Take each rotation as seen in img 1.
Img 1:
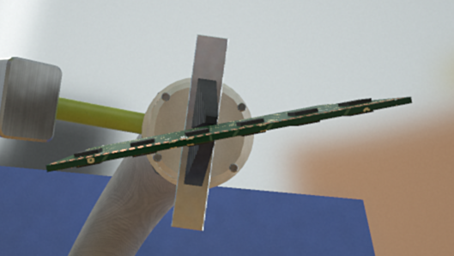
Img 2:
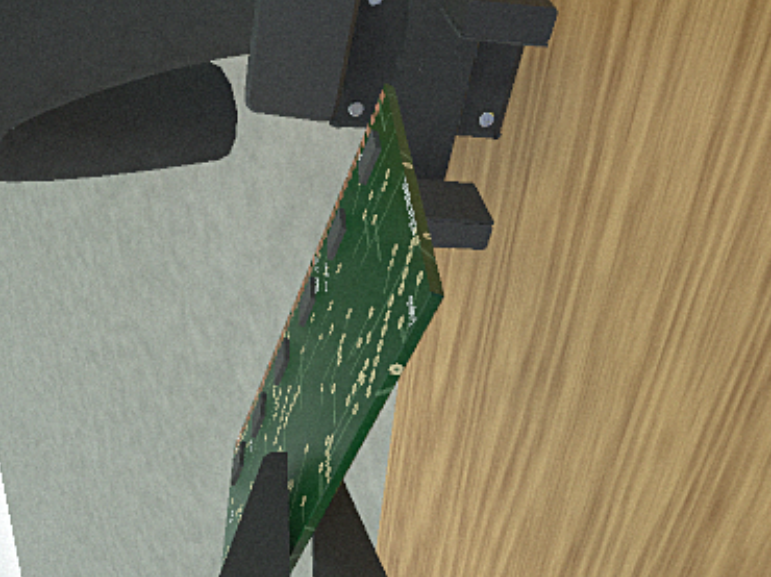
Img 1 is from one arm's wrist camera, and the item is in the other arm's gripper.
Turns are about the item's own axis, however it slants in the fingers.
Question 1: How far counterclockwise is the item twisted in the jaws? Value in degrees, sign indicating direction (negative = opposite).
+18
